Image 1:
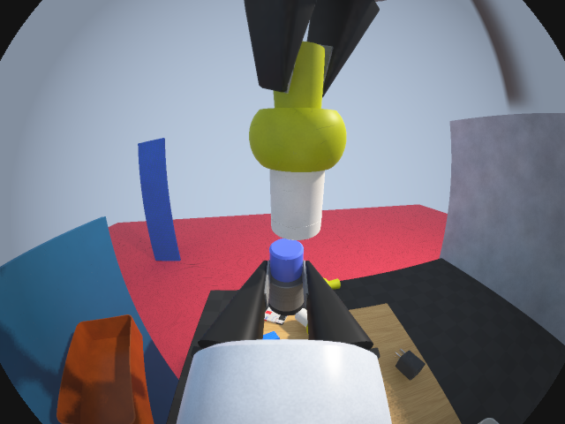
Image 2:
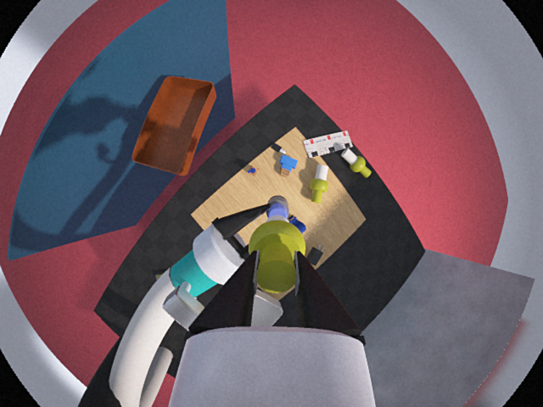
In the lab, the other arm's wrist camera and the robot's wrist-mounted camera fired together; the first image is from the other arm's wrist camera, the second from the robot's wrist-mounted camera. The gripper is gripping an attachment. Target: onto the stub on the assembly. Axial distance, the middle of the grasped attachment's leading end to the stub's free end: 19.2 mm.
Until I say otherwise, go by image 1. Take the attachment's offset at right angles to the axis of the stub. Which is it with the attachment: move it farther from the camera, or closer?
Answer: Move it farther from the camera, 4 mm.

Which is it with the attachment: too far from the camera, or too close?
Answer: Too close to the camera, 4 mm.

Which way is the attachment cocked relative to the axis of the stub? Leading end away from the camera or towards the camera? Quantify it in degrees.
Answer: 0°

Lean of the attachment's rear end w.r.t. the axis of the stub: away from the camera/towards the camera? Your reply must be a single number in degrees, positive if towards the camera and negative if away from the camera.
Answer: 0

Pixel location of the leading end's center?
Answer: (295, 226)

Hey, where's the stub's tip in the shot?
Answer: (286, 246)

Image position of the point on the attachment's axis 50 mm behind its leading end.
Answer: (297, 140)

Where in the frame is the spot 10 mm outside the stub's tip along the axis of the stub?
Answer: (286, 234)

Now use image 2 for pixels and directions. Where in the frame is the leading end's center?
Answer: (277, 227)

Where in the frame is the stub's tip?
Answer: (277, 216)

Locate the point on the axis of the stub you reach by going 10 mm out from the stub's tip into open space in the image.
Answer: (277, 219)

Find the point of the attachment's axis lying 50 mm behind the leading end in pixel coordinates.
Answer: (277, 246)

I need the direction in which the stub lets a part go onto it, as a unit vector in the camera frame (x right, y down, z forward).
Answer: [0.03, -0.21, 0.98]

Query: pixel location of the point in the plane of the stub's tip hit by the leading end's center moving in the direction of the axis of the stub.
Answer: (277, 222)

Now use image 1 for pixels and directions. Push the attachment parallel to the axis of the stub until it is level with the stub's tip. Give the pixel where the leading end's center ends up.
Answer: (295, 251)

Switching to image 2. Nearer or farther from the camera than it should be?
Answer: farther
